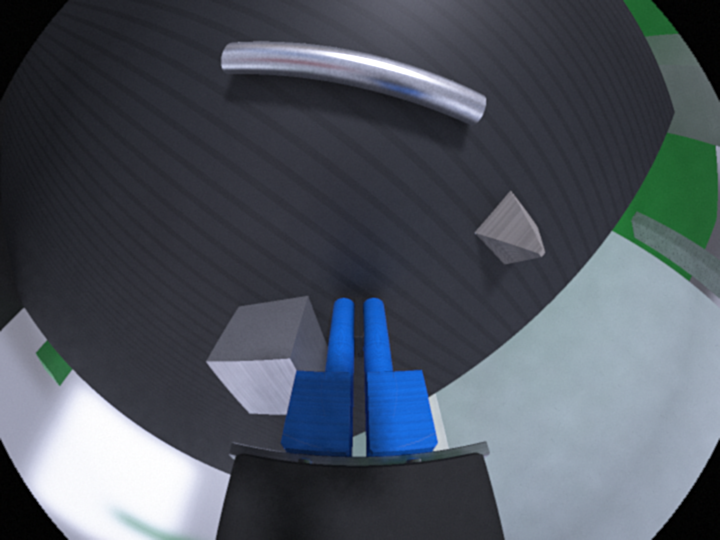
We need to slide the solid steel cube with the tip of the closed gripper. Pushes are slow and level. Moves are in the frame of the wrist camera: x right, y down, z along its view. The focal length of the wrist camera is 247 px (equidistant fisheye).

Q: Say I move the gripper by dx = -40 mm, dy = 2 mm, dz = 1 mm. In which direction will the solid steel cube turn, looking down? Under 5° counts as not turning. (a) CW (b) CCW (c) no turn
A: b

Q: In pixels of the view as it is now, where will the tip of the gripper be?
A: [295, 310]

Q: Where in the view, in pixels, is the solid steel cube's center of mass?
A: [276, 358]

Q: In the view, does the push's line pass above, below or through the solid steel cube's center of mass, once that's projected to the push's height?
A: Above it
